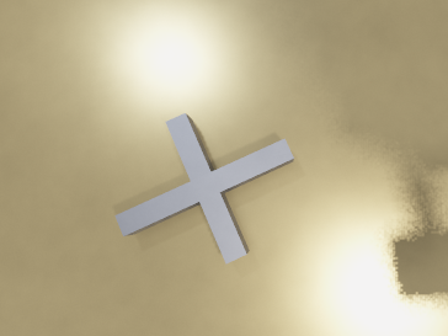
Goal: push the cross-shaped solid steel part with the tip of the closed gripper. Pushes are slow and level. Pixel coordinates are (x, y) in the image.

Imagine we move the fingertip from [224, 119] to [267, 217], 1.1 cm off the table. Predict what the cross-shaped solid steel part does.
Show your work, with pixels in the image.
In the image, it goes mostly down.
The center of mass is at [208, 187].
The push's line passes right of the center of mass.
Pushing down, right of the center of mass, turns it clockwise.
Answer: It slides, and turns clockwise by about 40° (seen from above).
